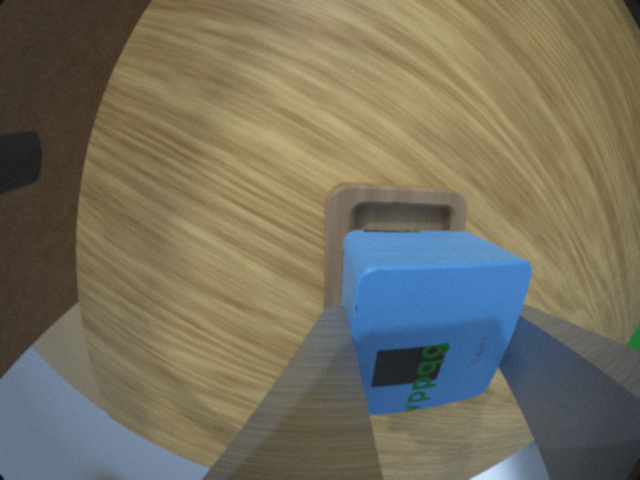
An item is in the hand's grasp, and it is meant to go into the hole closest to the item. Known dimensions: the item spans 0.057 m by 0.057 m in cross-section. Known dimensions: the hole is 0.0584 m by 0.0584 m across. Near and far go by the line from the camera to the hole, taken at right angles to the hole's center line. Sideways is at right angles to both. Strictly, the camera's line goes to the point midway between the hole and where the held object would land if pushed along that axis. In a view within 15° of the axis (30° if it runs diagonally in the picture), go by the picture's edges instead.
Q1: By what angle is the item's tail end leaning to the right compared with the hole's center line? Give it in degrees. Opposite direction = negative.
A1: +3

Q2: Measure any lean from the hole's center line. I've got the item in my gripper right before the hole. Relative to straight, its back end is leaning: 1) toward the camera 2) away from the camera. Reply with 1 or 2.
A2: 1

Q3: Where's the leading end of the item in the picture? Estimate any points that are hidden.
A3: [407, 295]

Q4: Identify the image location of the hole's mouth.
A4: [402, 256]

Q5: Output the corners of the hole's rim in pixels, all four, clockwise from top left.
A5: [354, 204], [454, 208], [436, 296], [348, 300]

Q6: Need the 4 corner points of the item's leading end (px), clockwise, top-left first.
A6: [345, 231], [472, 233], [448, 340], [340, 349]

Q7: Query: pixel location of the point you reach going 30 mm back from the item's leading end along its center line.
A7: [433, 337]

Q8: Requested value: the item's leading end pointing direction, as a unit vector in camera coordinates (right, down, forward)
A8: [0.01, -0.26, 0.97]

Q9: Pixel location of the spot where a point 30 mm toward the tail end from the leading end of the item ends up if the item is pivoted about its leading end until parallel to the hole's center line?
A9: [432, 344]

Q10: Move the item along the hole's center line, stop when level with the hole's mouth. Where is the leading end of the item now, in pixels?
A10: [386, 257]
